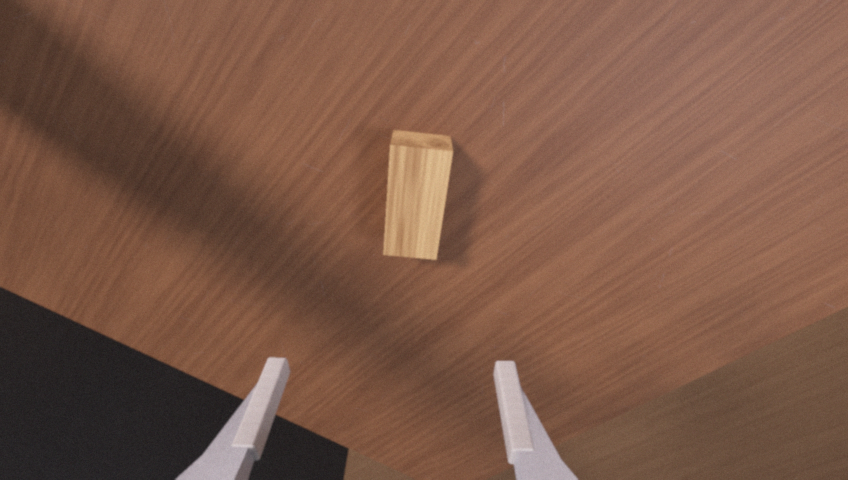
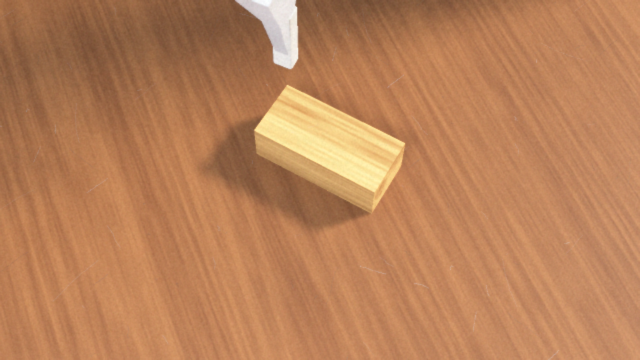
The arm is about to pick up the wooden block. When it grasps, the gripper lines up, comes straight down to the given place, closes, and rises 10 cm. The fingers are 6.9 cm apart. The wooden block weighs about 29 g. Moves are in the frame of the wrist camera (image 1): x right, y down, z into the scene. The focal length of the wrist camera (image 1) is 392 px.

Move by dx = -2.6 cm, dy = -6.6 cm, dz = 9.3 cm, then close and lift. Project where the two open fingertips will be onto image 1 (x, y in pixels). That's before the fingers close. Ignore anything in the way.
[300, 197] and [420, 199]

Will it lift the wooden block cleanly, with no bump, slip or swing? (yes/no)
no

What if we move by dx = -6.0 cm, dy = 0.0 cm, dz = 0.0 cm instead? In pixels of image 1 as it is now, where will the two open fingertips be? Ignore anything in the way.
[111, 364] and [317, 367]

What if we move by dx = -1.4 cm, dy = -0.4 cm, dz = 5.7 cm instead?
[299, 318] and [443, 321]

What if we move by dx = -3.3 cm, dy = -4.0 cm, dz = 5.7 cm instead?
[261, 243] and [404, 245]

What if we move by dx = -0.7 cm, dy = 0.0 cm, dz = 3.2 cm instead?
[298, 340] and [464, 342]

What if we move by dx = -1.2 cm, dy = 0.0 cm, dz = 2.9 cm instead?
[284, 341] and [452, 344]

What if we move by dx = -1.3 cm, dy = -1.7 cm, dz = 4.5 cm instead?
[295, 294] and [448, 297]

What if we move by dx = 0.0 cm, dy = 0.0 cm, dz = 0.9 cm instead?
[297, 356] and [490, 359]
